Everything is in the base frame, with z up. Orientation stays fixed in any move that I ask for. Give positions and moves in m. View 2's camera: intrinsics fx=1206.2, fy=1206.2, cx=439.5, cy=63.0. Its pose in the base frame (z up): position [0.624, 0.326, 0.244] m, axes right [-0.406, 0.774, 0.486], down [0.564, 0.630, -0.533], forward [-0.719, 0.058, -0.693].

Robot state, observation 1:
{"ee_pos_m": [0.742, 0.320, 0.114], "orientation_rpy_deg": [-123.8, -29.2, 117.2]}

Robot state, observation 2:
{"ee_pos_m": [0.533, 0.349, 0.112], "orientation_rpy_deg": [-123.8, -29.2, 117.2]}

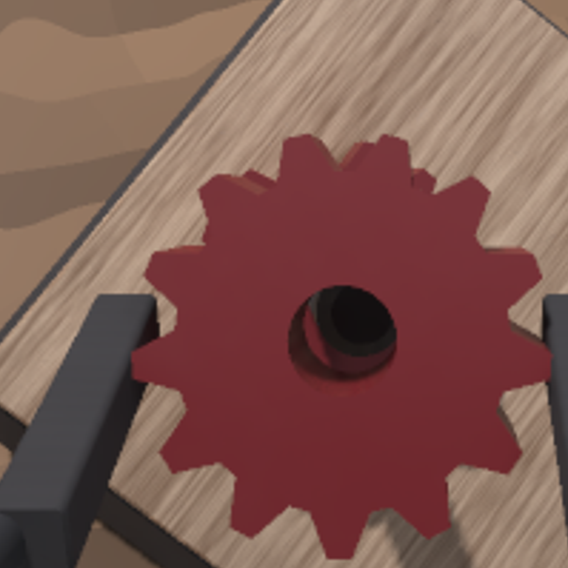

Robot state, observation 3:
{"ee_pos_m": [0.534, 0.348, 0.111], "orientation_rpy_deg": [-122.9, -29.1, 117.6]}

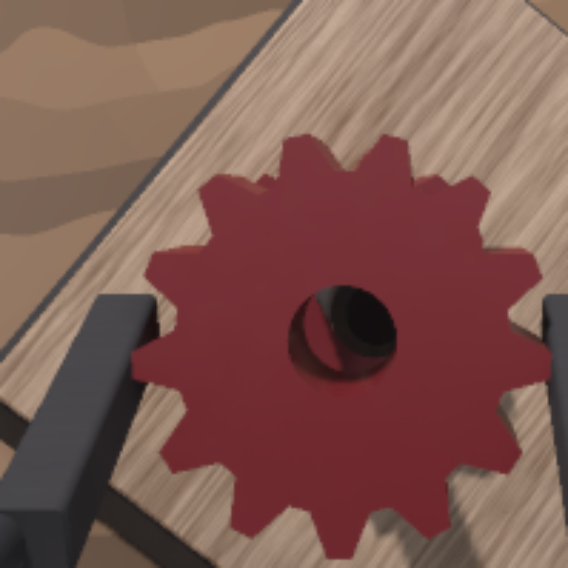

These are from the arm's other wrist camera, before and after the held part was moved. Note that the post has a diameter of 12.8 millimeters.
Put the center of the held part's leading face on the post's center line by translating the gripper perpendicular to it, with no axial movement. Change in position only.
[-0.002, 0.003, 0.002]
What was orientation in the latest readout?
[-122.9, -29.1, 117.6]
